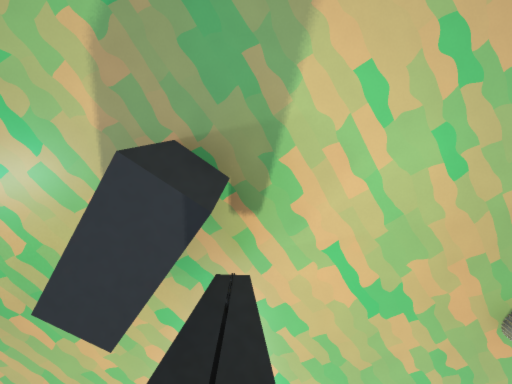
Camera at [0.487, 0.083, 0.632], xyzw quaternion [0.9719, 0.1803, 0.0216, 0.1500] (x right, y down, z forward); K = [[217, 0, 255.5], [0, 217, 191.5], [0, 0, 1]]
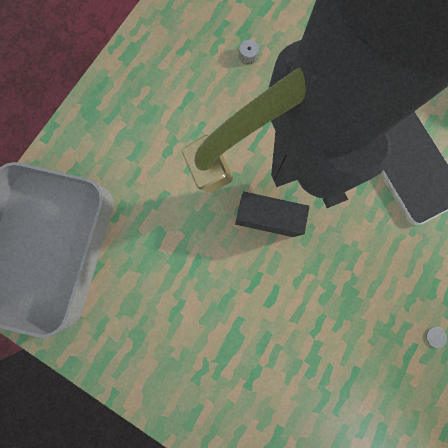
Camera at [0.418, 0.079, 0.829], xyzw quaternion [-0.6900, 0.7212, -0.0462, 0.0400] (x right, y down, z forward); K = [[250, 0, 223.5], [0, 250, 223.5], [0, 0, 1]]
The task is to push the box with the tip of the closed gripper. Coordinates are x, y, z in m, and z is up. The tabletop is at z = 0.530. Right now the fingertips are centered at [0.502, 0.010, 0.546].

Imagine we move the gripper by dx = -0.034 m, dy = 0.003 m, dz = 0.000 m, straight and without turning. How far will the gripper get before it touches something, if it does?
About 0.016 m

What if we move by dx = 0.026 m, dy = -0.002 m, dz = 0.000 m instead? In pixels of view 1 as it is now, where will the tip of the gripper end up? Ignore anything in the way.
[280, 302]

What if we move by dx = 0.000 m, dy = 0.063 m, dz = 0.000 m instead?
[285, 161]

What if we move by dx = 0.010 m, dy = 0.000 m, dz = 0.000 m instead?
[252, 289]
